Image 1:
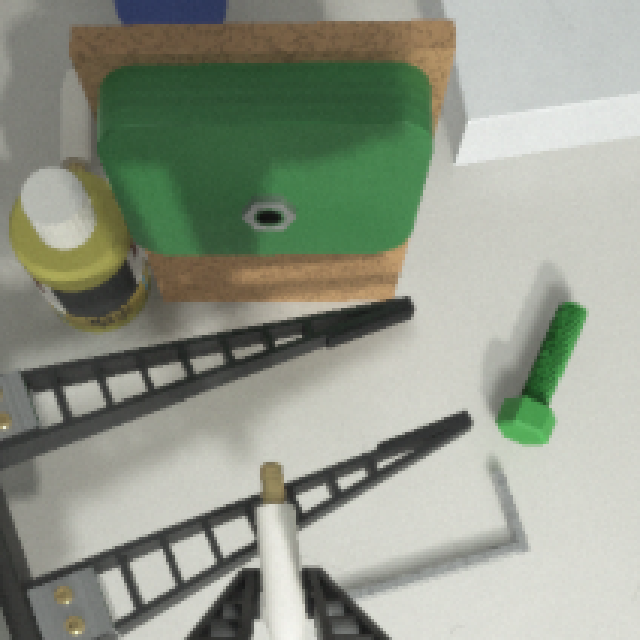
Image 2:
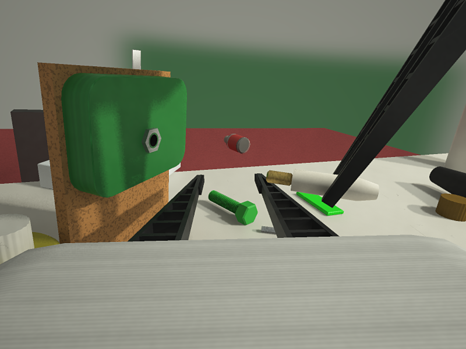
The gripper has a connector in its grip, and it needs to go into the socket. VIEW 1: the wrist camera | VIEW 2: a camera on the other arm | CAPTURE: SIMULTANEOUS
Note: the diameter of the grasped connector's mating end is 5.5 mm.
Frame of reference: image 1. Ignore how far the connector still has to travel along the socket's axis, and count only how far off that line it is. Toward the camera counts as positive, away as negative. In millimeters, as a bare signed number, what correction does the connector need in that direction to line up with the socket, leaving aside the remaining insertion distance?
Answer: 6.6
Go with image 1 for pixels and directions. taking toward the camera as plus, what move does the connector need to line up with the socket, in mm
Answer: +6.6 mm
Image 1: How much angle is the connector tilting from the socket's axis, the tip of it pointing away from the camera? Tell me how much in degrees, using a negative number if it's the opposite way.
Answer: 2
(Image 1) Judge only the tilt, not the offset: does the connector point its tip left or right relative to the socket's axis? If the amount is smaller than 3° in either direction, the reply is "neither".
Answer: left
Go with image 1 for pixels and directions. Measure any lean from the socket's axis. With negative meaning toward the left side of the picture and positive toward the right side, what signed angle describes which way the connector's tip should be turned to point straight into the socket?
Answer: +6°
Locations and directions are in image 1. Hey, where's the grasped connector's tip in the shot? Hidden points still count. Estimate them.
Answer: x=270, y=463
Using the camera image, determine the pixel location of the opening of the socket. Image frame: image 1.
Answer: x=269, y=218
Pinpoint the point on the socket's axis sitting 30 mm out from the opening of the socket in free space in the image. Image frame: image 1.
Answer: x=268, y=337
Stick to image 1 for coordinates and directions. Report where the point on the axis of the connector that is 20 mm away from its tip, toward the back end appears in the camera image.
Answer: x=278, y=545
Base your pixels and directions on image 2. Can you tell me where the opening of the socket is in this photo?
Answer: x=153, y=140
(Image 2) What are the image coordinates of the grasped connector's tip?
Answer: x=266, y=176
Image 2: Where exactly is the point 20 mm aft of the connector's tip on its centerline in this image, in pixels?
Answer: x=313, y=183
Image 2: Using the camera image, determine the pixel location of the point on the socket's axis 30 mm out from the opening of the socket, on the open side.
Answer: x=208, y=150
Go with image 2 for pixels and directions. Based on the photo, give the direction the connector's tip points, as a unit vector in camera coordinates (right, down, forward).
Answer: [-0.96, -0.14, 0.24]
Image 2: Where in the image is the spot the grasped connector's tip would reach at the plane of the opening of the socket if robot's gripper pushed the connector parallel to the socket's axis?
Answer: x=154, y=153
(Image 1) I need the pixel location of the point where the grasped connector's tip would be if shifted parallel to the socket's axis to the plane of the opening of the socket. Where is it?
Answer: x=271, y=233
